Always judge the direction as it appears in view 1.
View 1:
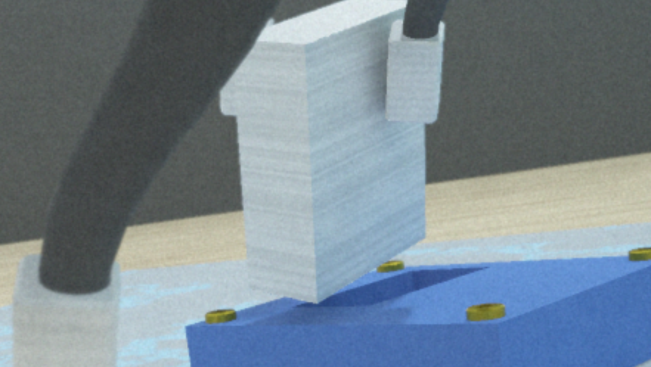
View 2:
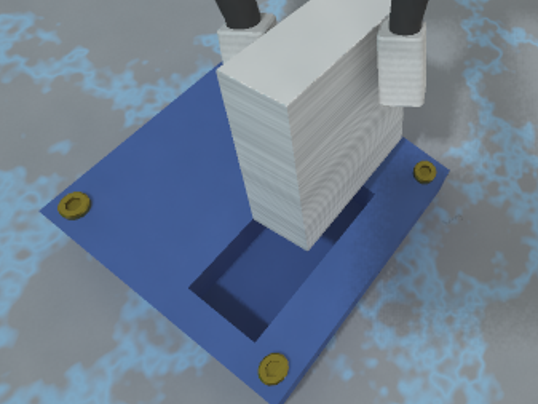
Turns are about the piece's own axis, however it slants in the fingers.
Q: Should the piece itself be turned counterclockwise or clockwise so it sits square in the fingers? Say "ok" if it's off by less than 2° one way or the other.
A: counterclockwise

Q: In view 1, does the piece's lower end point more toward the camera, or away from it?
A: away

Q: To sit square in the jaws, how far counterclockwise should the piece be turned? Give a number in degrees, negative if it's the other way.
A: 27
